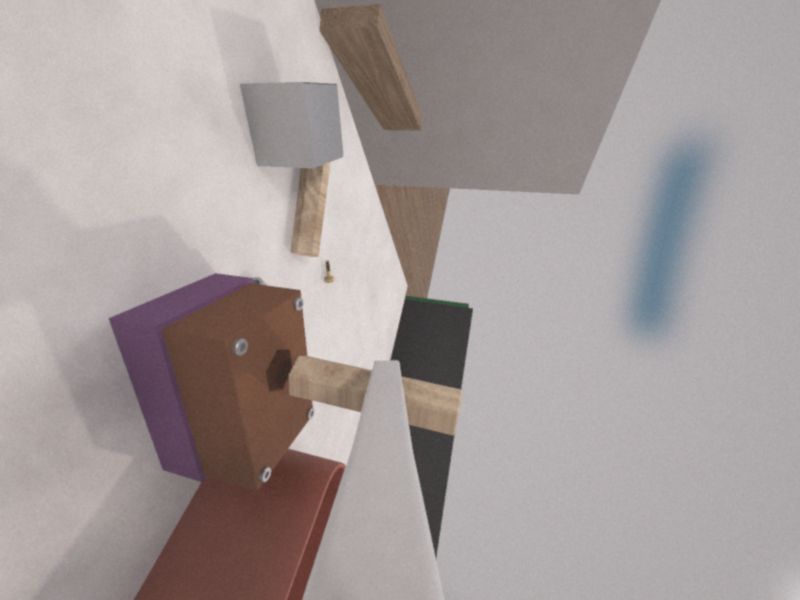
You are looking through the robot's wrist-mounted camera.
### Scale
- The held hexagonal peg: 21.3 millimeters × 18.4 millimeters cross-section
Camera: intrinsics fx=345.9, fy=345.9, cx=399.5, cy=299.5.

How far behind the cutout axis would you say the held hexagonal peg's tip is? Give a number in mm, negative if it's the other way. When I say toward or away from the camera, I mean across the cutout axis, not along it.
1
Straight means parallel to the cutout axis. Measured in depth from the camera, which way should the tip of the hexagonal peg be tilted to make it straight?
Away from the camera
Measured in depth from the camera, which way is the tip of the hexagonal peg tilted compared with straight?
Toward the camera
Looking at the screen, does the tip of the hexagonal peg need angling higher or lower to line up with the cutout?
Lower
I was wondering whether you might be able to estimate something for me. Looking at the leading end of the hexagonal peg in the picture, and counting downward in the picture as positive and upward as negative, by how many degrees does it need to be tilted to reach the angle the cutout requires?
+2°
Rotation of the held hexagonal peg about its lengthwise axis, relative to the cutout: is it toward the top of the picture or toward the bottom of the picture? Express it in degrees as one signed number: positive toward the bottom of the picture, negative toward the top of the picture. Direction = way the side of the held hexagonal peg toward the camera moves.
-2
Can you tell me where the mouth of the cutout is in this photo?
(280, 370)
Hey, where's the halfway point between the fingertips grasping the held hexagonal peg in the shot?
(386, 387)
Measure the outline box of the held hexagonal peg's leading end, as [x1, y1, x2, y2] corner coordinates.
[288, 357, 306, 392]
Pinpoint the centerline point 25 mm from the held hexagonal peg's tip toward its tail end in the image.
(345, 385)
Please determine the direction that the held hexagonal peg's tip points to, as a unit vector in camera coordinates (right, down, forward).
[-0.97, -0.17, 0.19]
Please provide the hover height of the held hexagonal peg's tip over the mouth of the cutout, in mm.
9
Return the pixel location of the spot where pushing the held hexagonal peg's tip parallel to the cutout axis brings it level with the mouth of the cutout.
(281, 371)
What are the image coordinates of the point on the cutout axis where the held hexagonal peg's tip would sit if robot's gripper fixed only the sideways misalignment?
(297, 373)
